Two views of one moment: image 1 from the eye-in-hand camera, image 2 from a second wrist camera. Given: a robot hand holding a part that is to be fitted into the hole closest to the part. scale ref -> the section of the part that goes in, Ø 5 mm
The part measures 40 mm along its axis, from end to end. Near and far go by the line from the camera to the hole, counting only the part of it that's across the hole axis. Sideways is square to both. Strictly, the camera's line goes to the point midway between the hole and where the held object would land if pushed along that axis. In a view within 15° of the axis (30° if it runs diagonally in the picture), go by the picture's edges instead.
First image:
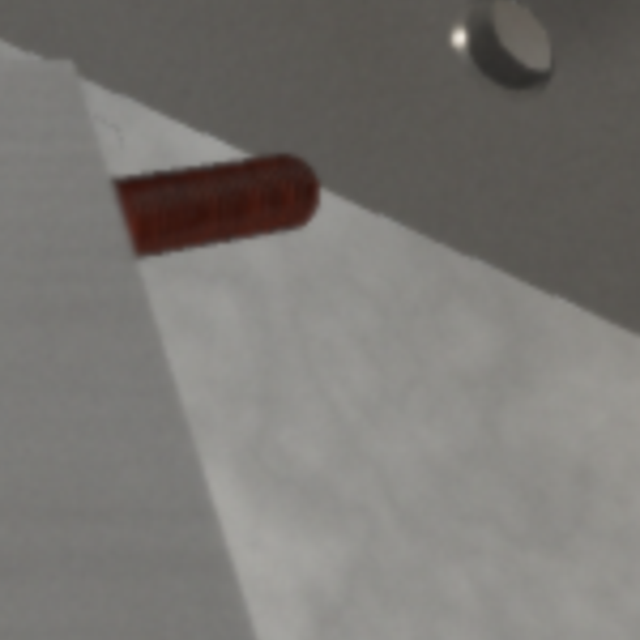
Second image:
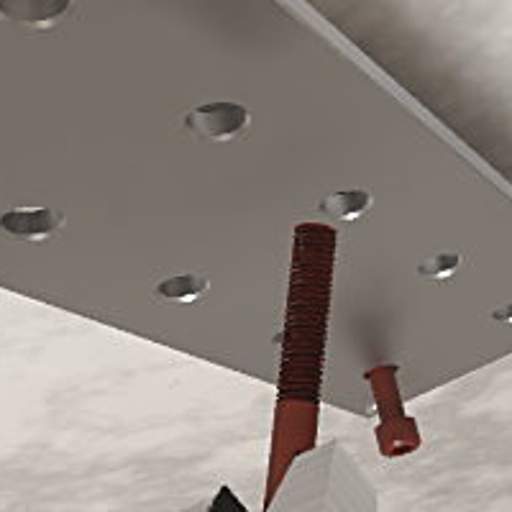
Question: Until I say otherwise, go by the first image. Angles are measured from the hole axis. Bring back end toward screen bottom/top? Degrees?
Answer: Toward screen bottom, 13.2°
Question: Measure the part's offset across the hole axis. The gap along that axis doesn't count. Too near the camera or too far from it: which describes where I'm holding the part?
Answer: Too far from it.
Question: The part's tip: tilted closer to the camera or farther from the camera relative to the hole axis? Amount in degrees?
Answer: 16.7 degrees farther
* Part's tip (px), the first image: [289, 191]
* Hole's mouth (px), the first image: [503, 47]
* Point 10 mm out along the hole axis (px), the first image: [418, 107]
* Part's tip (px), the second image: [316, 229]
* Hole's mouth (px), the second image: [217, 122]
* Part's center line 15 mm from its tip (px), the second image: [302, 355]
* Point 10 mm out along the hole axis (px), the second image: [234, 193]
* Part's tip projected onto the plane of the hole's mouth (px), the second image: [288, 119]
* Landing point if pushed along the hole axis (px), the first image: [425, 96]
